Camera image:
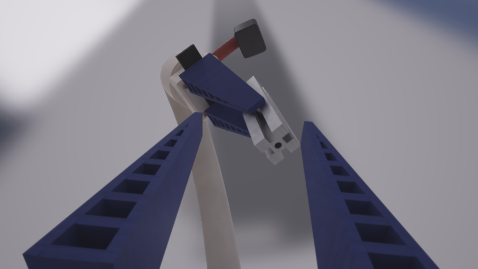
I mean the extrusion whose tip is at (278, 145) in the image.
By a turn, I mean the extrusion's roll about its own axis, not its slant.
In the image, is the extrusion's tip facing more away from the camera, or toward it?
Toward

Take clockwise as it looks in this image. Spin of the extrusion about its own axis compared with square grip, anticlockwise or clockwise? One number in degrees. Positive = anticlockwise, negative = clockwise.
11
